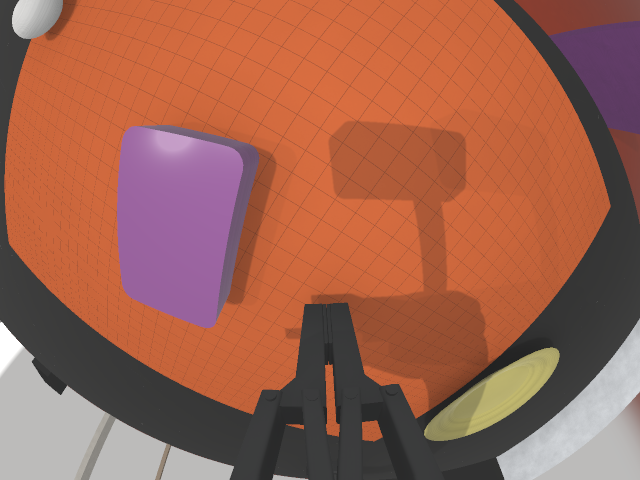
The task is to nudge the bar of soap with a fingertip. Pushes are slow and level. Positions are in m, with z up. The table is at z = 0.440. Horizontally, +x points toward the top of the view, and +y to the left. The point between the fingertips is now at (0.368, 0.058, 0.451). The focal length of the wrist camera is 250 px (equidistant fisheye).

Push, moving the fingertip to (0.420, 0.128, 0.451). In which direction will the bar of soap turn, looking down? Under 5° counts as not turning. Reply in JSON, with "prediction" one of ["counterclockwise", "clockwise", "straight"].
{"prediction": "straight"}

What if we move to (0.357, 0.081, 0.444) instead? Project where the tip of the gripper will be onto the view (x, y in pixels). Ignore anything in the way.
(287, 321)
